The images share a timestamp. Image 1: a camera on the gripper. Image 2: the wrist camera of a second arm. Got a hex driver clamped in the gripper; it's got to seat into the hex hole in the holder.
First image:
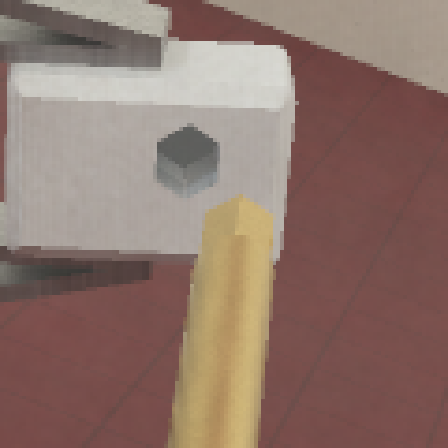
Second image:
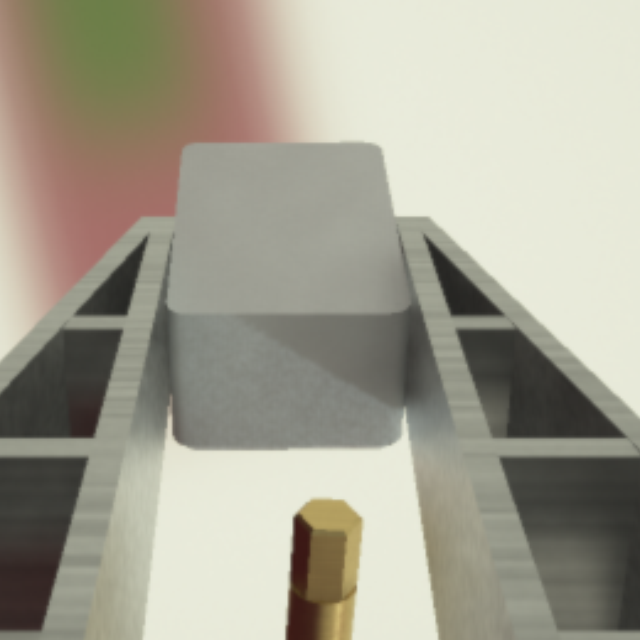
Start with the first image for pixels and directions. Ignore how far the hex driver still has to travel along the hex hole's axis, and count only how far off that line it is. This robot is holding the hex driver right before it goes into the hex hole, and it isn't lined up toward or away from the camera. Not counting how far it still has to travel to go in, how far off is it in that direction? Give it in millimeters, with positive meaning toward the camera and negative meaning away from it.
+2.7 mm
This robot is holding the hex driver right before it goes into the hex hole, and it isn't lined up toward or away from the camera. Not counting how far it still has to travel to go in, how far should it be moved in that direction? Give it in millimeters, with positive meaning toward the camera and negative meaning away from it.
-2.7 mm
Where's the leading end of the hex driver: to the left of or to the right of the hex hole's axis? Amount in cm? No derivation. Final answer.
Right, 0.51 cm
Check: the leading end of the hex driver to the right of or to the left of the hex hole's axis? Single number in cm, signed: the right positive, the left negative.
0.51
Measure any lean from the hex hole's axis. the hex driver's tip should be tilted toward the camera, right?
no
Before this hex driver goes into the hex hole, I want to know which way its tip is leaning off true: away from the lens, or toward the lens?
Toward the lens
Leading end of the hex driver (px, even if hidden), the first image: (238, 231)
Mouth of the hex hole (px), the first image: (187, 162)
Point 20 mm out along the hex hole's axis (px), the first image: (191, 230)
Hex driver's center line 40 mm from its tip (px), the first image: (215, 422)
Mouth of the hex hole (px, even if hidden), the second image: (304, 333)
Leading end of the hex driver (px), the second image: (328, 514)
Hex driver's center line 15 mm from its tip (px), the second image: (320, 614)
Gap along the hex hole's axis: 2.85 cm
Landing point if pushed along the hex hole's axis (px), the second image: (335, 309)
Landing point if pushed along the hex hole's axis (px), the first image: (229, 133)
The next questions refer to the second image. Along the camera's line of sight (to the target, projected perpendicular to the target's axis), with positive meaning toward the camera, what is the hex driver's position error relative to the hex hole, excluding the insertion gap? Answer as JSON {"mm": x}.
{"mm": -4.8}
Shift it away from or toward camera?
Toward
